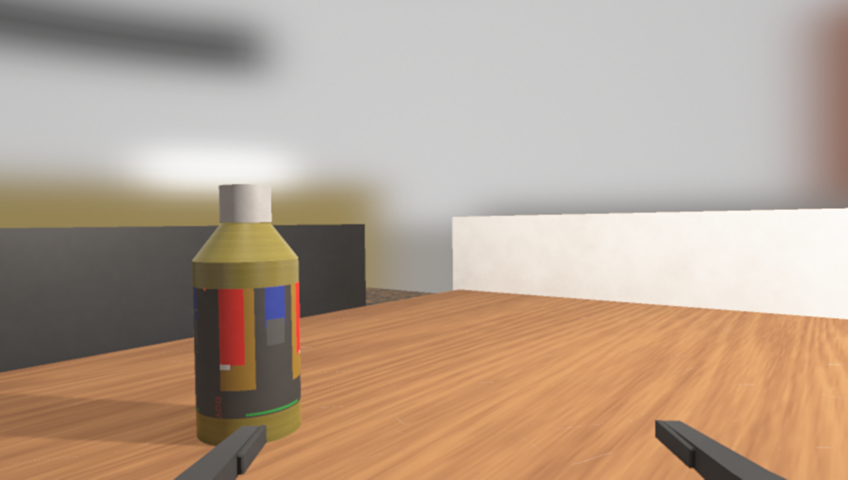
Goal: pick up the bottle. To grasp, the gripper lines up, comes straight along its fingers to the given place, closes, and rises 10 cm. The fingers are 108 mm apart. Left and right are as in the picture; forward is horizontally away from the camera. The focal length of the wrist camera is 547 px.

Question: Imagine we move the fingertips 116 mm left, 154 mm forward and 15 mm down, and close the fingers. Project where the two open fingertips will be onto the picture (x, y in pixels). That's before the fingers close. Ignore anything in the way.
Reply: (139, 356) and (331, 354)

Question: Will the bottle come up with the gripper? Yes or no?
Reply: Yes

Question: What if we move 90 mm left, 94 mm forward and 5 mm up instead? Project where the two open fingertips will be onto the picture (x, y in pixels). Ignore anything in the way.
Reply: (127, 345) and (367, 342)
